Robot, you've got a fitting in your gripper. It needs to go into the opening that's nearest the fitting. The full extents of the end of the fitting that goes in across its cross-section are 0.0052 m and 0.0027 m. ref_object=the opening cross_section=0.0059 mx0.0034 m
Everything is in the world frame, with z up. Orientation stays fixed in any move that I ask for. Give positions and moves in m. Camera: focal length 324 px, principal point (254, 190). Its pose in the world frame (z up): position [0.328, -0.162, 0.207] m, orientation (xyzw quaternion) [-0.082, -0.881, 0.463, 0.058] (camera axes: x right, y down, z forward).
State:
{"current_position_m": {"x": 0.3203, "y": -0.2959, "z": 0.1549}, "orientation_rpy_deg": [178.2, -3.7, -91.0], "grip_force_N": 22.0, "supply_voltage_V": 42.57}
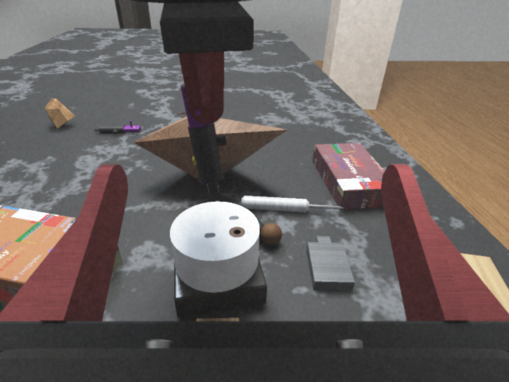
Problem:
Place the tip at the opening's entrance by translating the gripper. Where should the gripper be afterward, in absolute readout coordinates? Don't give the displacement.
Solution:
{"x": 0.3236, "y": -0.2980, "z": 0.1255}

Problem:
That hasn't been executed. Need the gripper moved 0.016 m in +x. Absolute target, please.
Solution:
{"x": 0.3363, "y": -0.2959, "z": 0.1549}

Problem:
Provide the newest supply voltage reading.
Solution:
42.57 V
